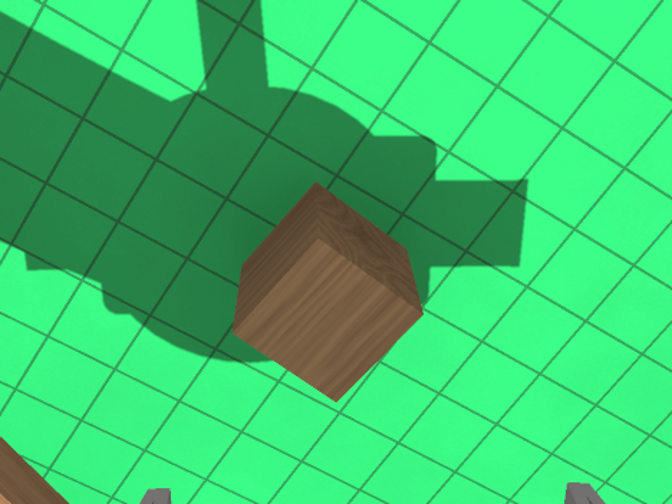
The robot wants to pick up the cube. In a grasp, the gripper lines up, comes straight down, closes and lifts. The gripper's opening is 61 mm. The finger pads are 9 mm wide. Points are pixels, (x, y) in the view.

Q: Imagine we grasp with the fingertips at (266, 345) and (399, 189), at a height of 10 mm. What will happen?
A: It's held firmly, and lifts cleanly.
